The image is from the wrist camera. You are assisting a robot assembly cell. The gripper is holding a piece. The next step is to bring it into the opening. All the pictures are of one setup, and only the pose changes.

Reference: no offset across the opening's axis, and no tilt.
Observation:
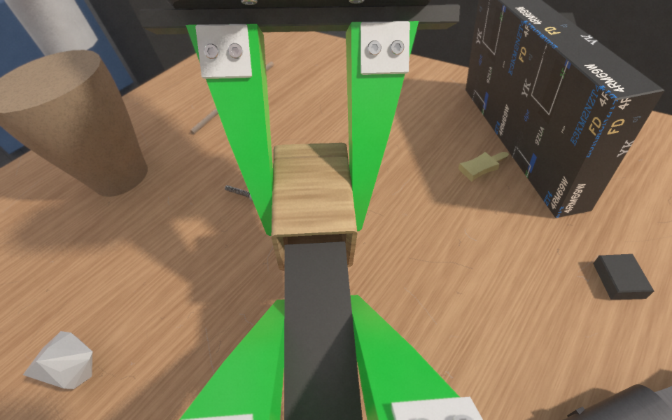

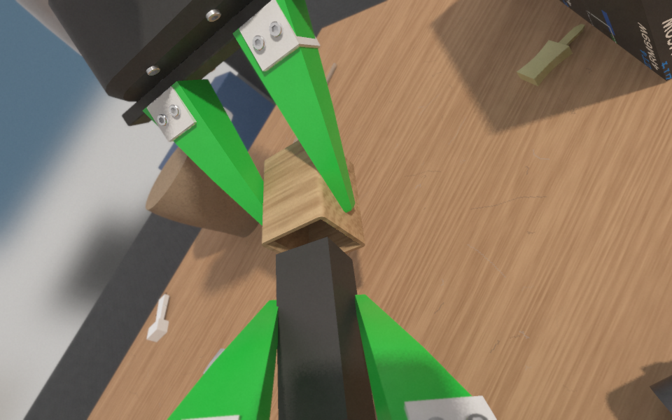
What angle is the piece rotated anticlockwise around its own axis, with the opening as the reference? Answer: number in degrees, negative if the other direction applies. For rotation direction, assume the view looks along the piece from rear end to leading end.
-9
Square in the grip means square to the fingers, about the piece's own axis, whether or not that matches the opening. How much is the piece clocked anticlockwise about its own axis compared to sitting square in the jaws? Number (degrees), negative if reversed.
27
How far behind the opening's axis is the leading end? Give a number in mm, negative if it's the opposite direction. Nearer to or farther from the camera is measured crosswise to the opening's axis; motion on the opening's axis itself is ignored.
-2

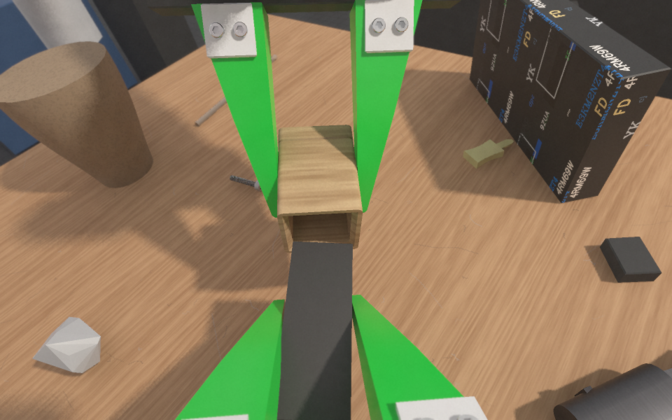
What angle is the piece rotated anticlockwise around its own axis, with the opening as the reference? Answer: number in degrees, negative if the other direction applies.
-1
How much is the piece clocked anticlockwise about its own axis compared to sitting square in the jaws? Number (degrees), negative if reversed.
0
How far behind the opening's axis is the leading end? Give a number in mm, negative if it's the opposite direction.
5

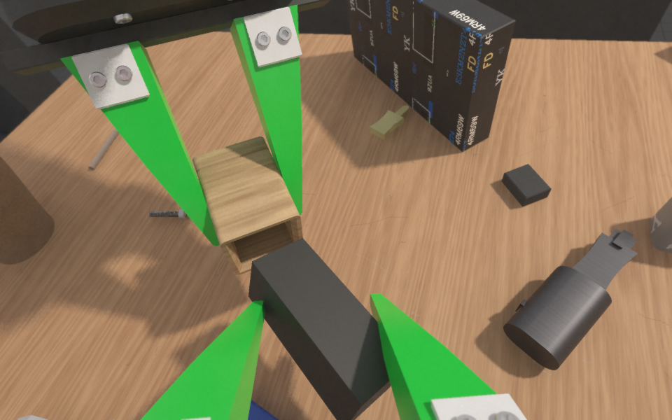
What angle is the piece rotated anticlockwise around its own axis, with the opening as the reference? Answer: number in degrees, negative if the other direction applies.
-18
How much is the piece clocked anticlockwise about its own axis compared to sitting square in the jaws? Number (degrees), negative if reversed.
-15
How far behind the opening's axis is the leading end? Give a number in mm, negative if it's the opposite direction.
-3
